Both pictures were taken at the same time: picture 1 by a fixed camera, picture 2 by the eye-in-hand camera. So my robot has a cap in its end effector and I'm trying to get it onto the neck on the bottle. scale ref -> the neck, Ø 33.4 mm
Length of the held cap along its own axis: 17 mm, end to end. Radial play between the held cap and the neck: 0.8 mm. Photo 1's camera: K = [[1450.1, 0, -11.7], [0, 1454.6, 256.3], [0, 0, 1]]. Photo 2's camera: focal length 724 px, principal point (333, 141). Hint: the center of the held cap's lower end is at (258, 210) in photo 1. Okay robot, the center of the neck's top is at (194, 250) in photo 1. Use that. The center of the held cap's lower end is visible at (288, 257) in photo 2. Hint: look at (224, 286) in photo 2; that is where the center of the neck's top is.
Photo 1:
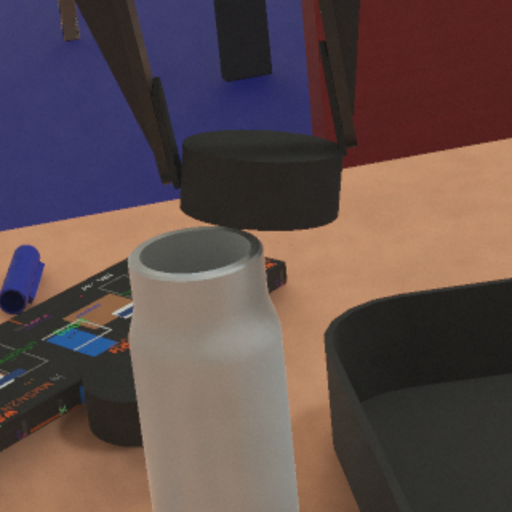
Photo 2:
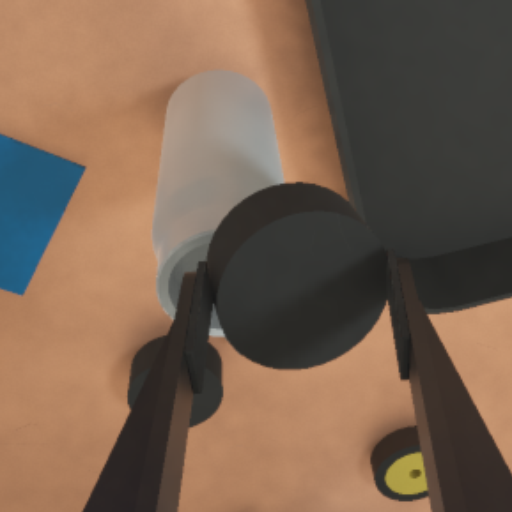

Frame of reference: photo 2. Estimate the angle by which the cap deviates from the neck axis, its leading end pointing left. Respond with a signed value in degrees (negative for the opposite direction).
+9

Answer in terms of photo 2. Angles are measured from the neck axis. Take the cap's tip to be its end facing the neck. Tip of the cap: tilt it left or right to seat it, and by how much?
Right by 9°

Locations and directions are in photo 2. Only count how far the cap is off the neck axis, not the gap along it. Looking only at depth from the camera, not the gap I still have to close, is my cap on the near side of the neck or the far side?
It's on the near side.

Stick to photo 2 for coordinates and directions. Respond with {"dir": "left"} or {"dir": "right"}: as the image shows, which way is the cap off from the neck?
{"dir": "right"}

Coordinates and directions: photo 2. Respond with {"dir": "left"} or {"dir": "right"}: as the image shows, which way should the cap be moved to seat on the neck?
{"dir": "left"}

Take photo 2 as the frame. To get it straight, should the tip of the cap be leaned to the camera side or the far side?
Lean it 7° to the camera side.

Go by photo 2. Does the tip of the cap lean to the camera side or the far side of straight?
It leans to the far side, by 7°.
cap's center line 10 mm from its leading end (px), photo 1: (260, 171)
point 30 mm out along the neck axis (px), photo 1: (180, 135)
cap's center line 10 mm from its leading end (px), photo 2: (299, 278)
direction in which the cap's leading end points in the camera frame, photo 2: [-0.30, -0.32, 0.90]
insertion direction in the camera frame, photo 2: [-0.15, -0.45, 0.88]
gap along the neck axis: 5.1 mm
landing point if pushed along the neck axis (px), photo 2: (286, 245)
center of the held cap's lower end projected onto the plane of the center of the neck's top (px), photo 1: (260, 229)

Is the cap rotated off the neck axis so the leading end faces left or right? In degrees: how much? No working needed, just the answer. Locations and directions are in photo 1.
9 degrees left

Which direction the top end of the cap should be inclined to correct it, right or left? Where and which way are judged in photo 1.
It should be inclined to the left.
